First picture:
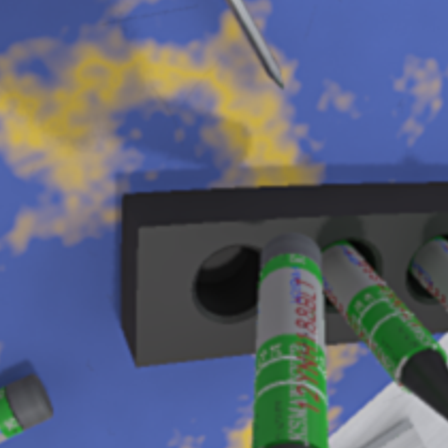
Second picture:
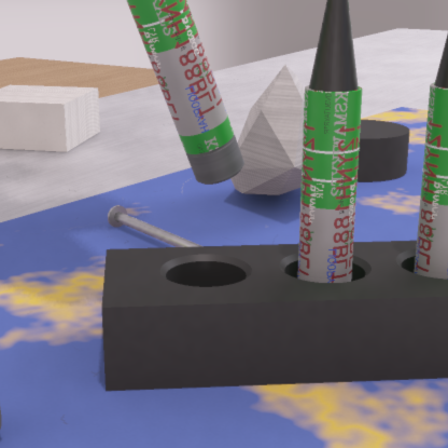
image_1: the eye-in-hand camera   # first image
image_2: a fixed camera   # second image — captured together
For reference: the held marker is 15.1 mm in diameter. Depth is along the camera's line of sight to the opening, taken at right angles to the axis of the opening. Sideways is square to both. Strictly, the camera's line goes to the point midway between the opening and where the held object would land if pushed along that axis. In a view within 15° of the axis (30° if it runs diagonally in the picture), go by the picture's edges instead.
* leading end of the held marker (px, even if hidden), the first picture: (291, 256)
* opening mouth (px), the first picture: (235, 284)
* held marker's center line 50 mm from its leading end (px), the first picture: (290, 387)
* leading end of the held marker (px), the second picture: (221, 173)
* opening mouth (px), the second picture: (206, 269)
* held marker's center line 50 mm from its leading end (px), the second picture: (160, 11)
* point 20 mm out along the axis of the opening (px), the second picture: (205, 201)
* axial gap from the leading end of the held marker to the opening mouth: 23 mm
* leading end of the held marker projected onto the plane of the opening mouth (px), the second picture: (220, 245)
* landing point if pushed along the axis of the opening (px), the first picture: (262, 219)

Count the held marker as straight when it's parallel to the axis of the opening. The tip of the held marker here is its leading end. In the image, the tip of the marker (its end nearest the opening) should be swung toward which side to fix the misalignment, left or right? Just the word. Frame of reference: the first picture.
left

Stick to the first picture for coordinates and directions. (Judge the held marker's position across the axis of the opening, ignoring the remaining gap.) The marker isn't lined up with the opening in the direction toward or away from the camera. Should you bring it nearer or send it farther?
Farther

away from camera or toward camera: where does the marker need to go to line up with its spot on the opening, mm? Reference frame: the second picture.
toward camera, 21 mm
